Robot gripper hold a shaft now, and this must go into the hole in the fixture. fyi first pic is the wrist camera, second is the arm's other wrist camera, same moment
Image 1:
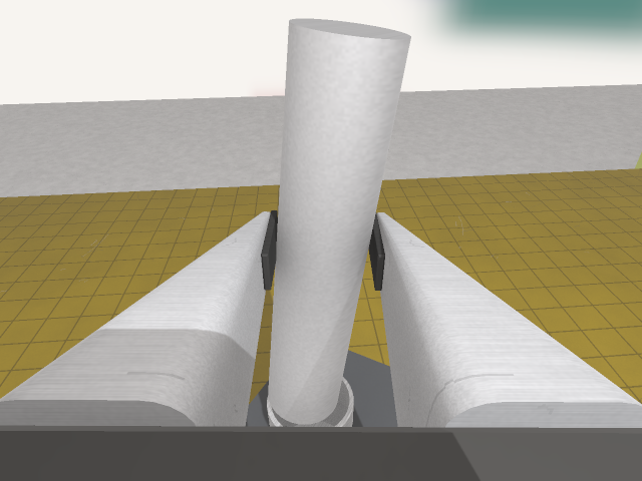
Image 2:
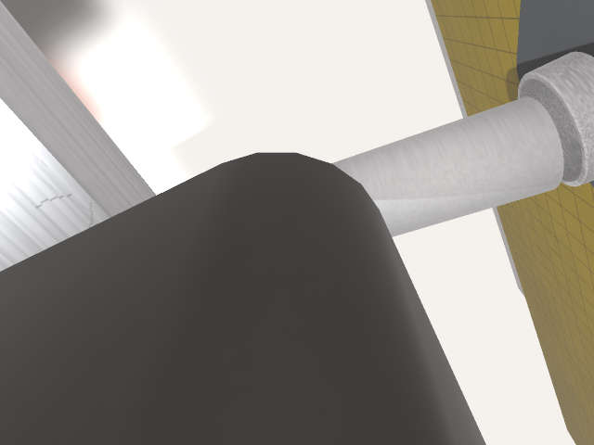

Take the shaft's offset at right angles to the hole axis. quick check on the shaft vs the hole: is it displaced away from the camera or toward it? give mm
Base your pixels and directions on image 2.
away from the camera, 1.2 mm
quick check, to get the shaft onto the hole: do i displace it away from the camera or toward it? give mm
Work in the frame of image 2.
toward the camera, 1.2 mm
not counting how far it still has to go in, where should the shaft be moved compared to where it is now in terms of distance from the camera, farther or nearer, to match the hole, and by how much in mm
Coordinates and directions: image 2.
nearer, 1.2 mm
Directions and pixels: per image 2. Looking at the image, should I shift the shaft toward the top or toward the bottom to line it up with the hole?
Shift it toward the top of the image.
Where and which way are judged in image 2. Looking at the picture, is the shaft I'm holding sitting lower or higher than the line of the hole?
lower
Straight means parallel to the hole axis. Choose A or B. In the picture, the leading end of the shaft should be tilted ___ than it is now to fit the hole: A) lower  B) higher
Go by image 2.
B
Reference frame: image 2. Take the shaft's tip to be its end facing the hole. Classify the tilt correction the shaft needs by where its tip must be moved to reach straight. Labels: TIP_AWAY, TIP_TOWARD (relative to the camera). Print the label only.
TIP_TOWARD
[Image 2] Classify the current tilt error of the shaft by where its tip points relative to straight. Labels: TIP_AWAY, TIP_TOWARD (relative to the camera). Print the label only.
TIP_AWAY
